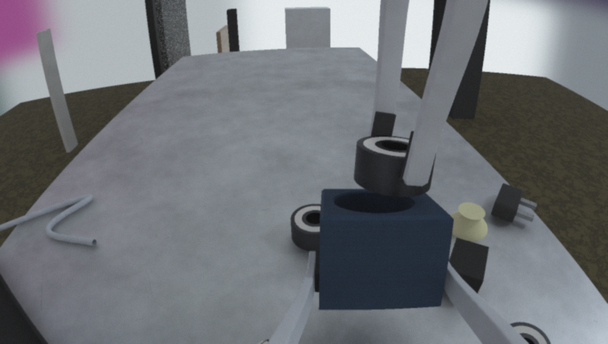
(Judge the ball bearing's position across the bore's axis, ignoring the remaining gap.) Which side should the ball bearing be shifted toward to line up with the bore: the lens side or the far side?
the lens side
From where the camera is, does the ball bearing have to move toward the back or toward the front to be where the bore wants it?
front
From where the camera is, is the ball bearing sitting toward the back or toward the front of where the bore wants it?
back
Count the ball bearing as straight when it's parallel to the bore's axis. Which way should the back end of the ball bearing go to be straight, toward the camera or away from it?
Away from the camera, by 10°.
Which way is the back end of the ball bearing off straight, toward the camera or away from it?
Toward the camera, by 10°.
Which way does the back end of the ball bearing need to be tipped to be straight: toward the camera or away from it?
The back end needs to be tipped away from the camera.
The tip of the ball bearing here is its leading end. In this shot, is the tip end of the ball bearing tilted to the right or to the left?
It's tilted to the left.
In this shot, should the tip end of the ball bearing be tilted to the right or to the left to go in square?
It should be tilted to the right.
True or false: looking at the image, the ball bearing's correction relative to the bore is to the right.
False
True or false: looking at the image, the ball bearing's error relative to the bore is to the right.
True
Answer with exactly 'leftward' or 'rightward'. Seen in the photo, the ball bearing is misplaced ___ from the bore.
rightward
